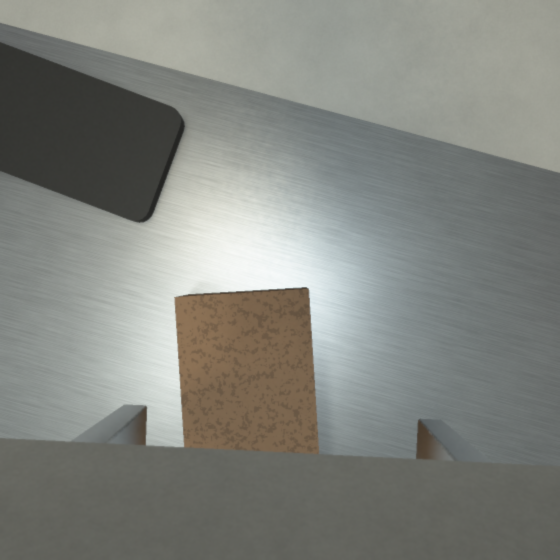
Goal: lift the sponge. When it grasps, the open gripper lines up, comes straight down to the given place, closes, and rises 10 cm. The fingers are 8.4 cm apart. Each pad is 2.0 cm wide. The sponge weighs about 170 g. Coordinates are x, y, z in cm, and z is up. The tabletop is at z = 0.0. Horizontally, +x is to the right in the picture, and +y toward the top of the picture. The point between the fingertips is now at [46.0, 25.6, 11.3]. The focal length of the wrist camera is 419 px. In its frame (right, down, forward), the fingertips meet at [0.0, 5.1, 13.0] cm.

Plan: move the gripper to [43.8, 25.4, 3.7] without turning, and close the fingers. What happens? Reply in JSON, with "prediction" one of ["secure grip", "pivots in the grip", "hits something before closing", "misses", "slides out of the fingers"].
{"prediction": "misses"}

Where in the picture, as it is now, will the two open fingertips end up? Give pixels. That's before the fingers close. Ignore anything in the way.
[154, 380] and [324, 388]

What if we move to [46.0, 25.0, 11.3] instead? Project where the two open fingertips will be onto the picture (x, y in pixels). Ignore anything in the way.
[146, 457] and [416, 470]

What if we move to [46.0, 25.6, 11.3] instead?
[147, 437] and [418, 450]
